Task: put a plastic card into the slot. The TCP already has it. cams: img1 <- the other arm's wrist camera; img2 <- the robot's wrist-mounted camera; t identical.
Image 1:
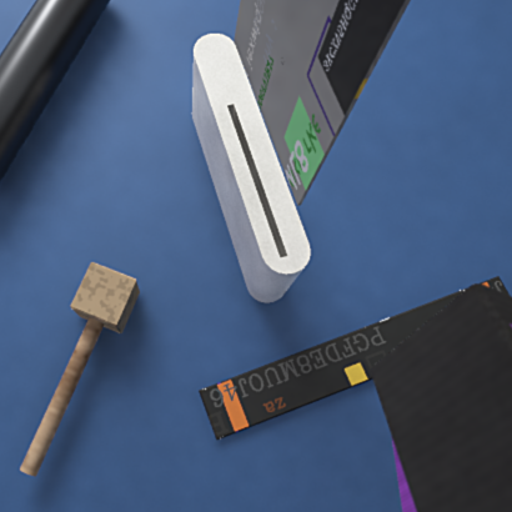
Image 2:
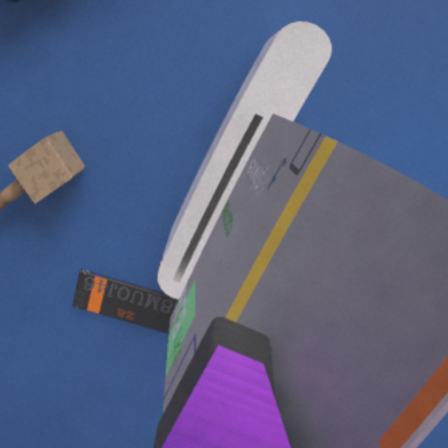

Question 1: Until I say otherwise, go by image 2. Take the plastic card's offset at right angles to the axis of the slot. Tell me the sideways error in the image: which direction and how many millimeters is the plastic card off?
Right, 1.6 mm
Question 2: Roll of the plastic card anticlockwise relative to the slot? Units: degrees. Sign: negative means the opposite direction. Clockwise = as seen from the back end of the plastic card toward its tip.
0.0
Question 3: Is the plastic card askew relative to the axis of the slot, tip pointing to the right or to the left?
Left
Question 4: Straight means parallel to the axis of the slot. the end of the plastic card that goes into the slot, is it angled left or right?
left
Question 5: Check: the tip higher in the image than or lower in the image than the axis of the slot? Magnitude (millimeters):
3.3 mm higher
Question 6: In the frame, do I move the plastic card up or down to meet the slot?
down
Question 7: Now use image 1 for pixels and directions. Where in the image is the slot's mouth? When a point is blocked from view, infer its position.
(255, 176)
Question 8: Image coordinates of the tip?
(265, 118)
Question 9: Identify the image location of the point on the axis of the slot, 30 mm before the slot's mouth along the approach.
(269, 127)
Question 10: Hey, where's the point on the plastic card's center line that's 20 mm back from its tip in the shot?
(279, 69)
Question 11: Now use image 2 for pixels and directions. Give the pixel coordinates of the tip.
(218, 221)
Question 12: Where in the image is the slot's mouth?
(214, 201)
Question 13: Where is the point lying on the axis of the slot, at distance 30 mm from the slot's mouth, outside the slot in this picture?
(211, 236)
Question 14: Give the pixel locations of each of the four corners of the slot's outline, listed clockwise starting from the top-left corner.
(255, 113), (263, 117), (179, 283), (172, 280)
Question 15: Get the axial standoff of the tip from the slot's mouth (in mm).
29.0
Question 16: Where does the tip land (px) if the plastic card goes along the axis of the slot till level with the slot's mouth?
(219, 190)
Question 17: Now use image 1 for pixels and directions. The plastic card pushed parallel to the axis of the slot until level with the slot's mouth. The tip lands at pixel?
(252, 166)
